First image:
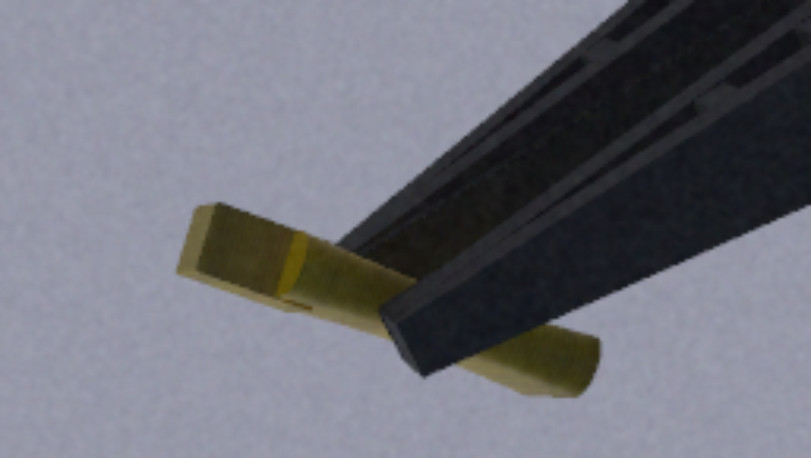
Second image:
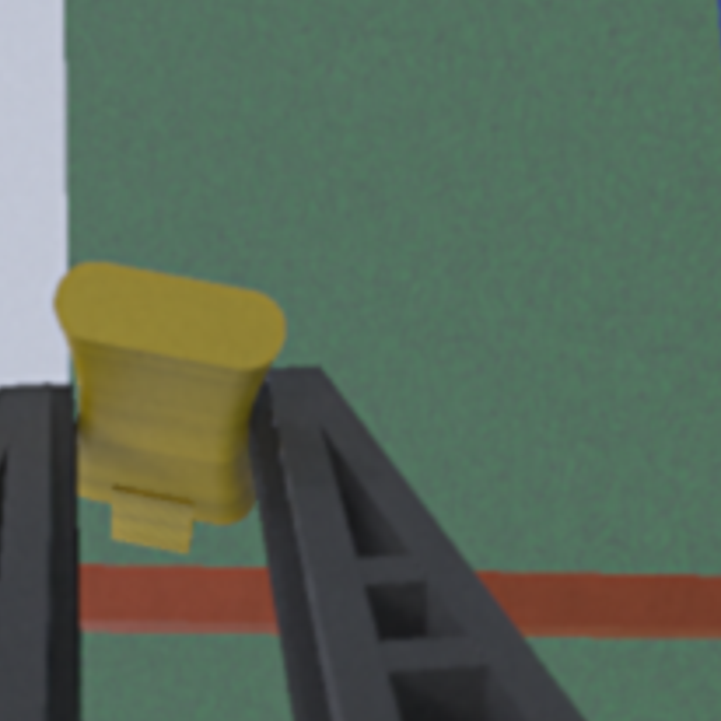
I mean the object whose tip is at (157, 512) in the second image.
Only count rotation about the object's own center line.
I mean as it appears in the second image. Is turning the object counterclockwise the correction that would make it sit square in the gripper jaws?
Yes

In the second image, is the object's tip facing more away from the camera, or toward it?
Away

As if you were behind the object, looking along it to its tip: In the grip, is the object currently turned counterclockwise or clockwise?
Clockwise
